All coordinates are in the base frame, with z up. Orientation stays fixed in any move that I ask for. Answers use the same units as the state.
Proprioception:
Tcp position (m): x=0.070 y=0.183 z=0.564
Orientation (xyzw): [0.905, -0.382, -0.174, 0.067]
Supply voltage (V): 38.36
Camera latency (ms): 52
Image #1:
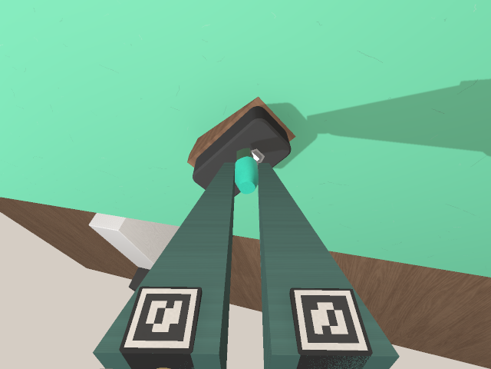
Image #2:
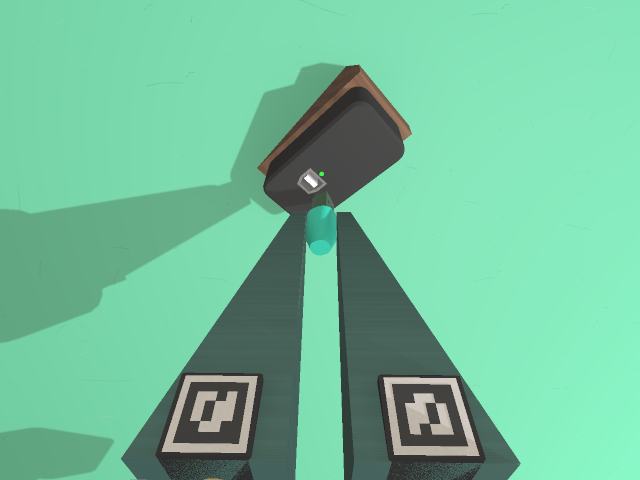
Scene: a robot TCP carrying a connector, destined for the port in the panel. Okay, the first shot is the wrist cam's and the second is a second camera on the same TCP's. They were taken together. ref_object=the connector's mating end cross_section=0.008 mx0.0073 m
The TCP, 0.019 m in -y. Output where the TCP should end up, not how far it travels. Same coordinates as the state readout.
x=0.070 y=0.164 z=0.564

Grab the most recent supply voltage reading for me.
38.36 V
